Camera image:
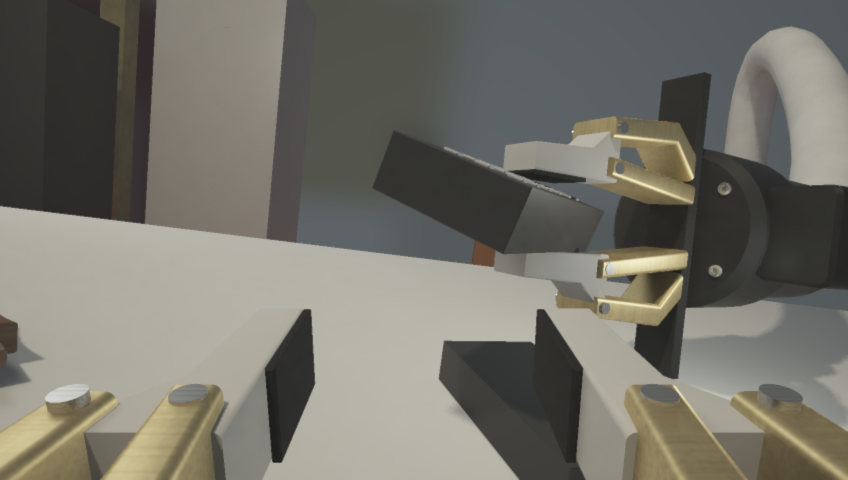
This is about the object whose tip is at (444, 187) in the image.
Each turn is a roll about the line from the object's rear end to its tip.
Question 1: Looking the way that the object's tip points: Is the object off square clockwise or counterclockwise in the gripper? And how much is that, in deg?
counterclockwise, 19°
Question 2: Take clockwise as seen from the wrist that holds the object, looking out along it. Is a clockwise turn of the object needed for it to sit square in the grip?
yes
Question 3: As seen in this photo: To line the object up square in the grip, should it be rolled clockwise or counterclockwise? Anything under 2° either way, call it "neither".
counterclockwise
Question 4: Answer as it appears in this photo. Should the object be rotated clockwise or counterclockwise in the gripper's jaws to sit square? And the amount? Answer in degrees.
counterclockwise, 19°
